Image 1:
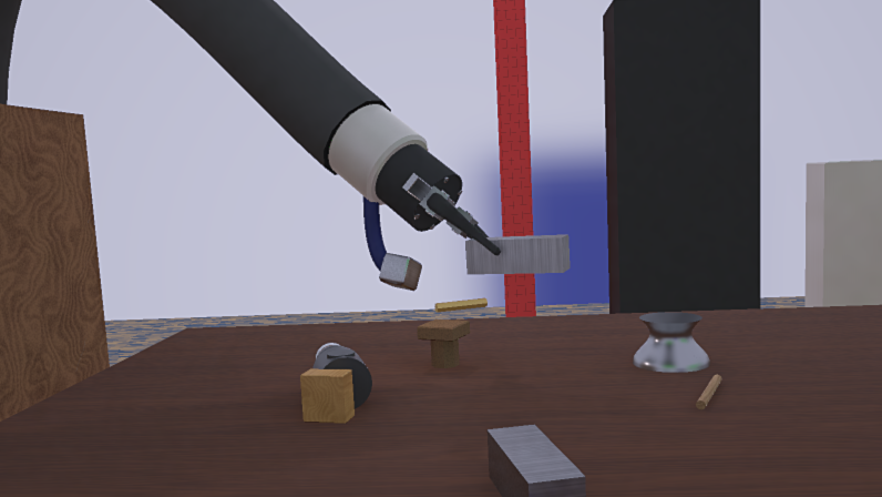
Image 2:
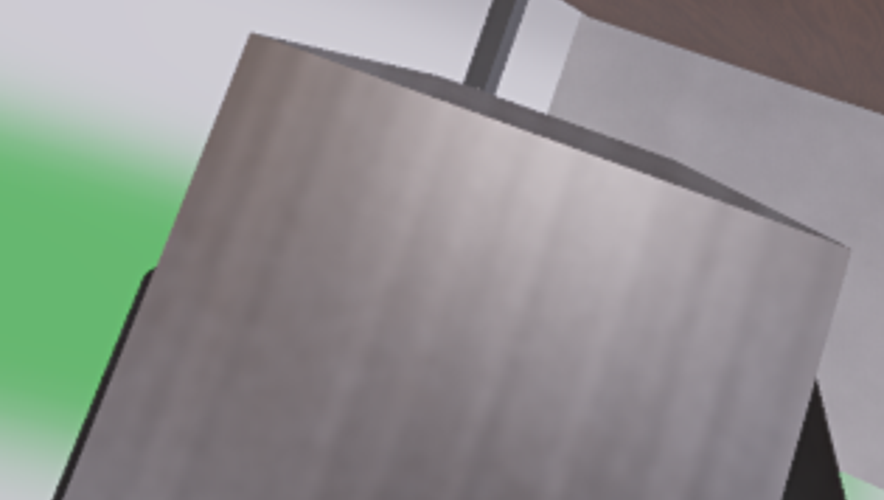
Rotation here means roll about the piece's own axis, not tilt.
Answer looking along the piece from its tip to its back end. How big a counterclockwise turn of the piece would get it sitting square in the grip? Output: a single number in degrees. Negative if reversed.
-19
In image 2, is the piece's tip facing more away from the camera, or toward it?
away
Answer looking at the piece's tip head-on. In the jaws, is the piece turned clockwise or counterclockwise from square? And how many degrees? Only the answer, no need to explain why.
counterclockwise, 19 degrees
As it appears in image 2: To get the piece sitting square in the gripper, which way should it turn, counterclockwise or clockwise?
counterclockwise
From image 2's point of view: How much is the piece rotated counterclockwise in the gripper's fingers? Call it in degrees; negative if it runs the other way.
-19
